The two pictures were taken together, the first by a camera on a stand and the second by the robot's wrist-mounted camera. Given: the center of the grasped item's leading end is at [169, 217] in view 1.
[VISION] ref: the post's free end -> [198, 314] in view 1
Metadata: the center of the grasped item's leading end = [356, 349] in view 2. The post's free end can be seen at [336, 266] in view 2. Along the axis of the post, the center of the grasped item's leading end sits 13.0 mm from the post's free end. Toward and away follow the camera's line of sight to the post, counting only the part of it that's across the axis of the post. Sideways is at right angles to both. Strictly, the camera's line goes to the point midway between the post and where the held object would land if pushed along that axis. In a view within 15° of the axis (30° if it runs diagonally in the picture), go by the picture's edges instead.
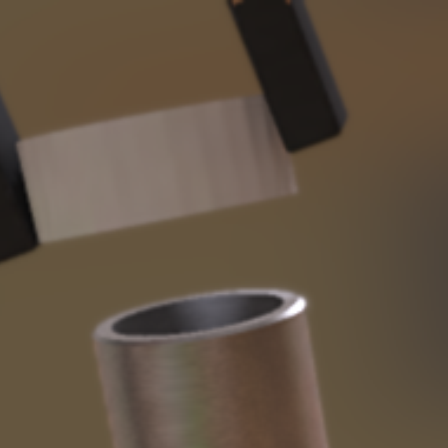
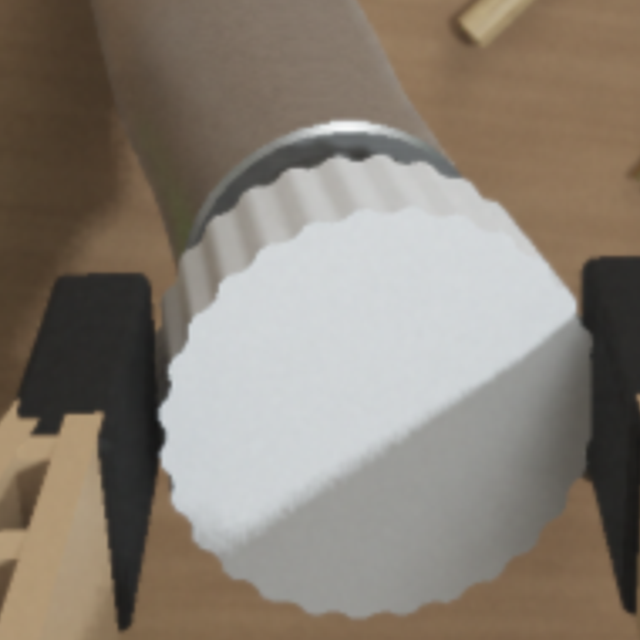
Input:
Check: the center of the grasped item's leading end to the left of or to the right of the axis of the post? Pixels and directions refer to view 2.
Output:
left

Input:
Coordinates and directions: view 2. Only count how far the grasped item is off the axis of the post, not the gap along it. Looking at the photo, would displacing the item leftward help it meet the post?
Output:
No

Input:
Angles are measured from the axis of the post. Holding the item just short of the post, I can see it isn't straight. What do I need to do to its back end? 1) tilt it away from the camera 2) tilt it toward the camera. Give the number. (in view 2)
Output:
1

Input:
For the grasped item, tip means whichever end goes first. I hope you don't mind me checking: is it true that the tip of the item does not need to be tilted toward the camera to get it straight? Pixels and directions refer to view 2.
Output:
No

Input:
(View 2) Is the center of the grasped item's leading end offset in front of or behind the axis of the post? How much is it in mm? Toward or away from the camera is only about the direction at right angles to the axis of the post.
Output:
0.0 mm

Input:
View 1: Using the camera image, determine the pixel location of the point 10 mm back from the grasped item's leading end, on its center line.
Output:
[152, 139]

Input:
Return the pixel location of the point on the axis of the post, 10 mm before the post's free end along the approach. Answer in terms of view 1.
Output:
[184, 238]

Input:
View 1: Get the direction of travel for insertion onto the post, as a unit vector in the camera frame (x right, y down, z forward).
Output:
[0.12, 0.94, 0.33]

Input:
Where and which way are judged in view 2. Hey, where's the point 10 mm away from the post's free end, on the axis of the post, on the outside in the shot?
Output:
[363, 323]

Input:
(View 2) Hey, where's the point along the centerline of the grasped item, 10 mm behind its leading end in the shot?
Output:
[378, 403]

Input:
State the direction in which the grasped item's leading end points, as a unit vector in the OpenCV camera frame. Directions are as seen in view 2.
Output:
[-0.18, -0.24, 0.95]

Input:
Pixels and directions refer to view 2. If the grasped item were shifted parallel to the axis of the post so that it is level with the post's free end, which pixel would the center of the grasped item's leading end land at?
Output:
[322, 273]

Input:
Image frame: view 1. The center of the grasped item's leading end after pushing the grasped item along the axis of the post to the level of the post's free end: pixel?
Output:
[187, 316]
